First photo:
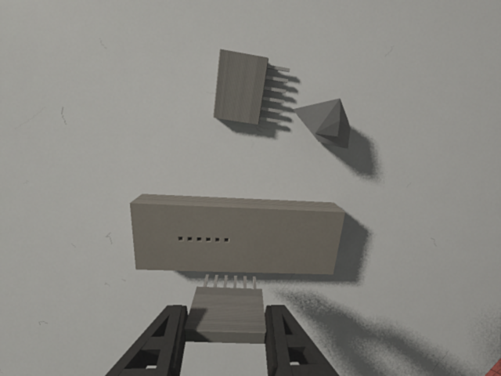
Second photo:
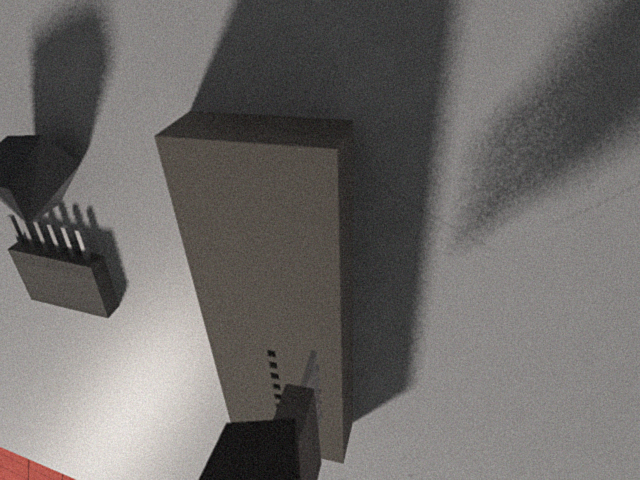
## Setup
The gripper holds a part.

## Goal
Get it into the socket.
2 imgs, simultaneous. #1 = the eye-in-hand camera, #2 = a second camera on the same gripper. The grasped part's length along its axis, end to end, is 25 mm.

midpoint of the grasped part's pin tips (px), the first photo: (230, 276)
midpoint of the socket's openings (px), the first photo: (203, 239)
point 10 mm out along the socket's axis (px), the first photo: (199, 254)
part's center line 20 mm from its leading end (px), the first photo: (226, 322)
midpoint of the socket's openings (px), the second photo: (275, 381)
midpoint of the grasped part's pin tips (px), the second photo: (317, 384)
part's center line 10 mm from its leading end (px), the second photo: (302, 436)
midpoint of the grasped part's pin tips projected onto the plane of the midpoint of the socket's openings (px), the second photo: (326, 356)
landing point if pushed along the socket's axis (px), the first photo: (231, 265)
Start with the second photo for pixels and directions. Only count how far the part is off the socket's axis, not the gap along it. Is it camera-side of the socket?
Yes.
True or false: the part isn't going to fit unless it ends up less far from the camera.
False
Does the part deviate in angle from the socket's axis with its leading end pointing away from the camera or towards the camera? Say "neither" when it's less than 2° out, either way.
neither
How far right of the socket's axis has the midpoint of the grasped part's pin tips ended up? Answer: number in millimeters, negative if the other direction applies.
+7.8
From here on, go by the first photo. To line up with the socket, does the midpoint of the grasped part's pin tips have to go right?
no
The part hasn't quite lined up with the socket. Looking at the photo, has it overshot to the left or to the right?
It has overshot to the right.
